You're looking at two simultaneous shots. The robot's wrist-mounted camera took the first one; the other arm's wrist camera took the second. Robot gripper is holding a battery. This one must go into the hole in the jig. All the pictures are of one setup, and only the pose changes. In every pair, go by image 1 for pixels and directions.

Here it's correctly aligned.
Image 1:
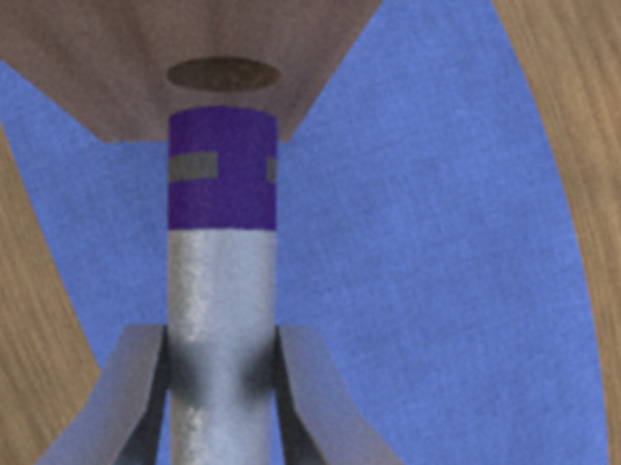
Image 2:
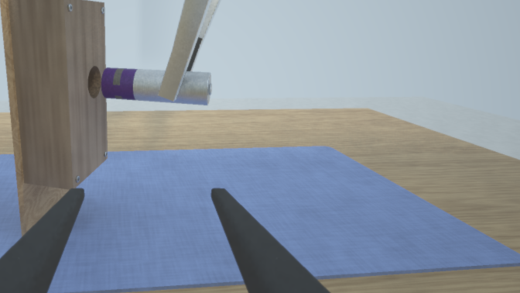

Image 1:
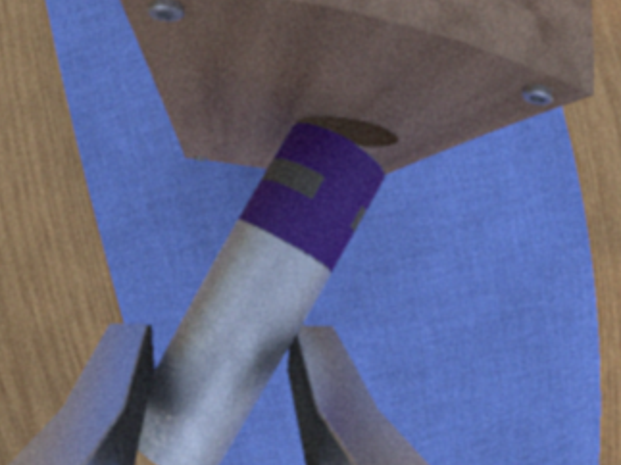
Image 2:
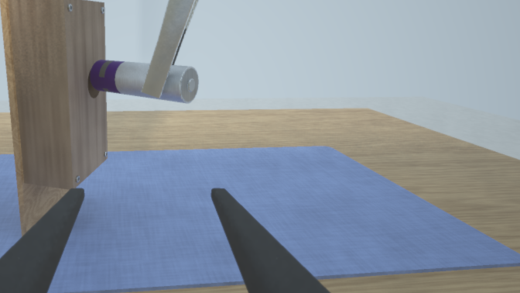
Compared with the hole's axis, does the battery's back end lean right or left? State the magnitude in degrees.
21° left

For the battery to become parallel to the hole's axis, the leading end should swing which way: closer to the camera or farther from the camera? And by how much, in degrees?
5° closer

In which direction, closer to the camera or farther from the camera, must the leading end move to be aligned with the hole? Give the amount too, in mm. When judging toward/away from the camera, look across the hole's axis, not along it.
5.6 mm farther

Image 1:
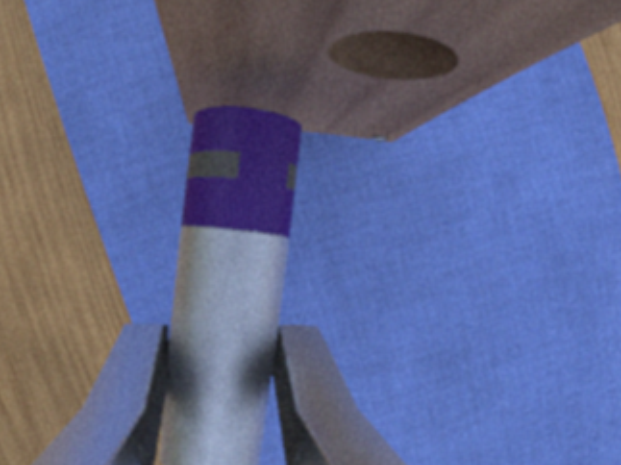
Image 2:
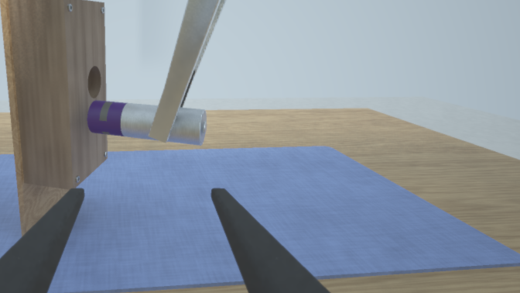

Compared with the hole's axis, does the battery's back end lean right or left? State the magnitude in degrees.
3° left

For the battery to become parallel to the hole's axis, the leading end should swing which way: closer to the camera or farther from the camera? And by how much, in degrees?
1° closer

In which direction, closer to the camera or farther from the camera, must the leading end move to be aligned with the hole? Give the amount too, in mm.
13.9 mm closer

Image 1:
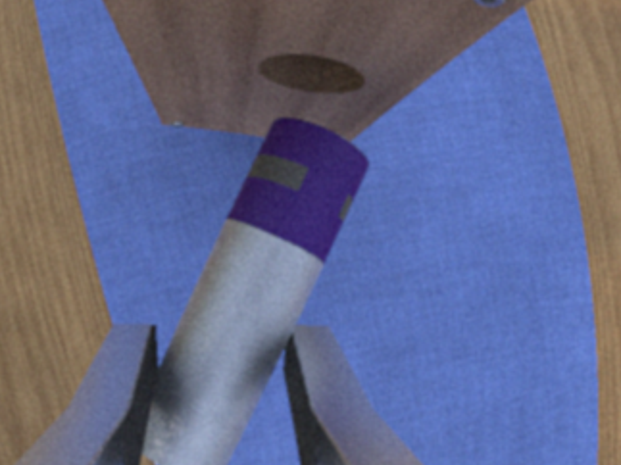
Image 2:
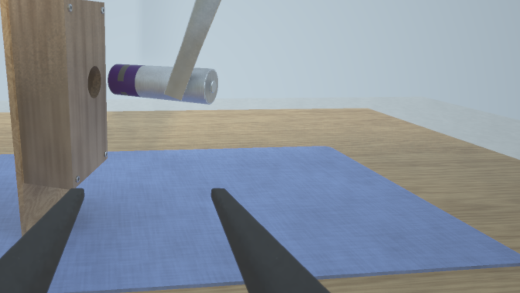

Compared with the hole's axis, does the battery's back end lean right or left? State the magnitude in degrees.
17° left

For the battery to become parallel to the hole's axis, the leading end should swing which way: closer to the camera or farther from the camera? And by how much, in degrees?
4° closer

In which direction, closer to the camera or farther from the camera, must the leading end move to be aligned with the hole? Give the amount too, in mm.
1.8 mm farther

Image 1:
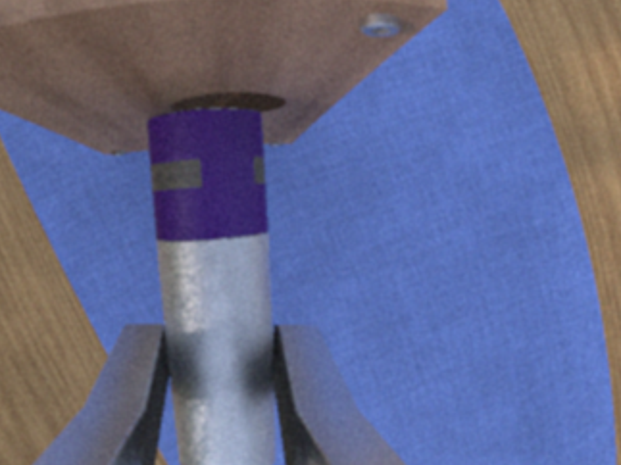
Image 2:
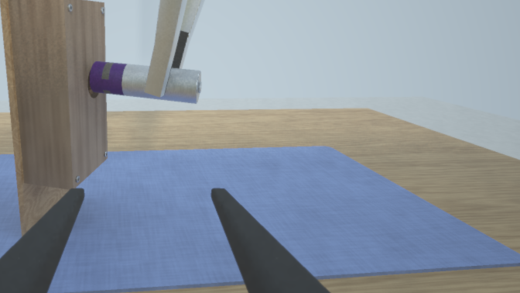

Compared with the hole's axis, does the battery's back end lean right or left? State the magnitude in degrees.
1° right

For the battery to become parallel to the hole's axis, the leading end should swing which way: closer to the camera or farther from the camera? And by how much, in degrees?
3° farther

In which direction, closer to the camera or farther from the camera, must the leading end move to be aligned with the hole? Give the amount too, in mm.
4.6 mm farther
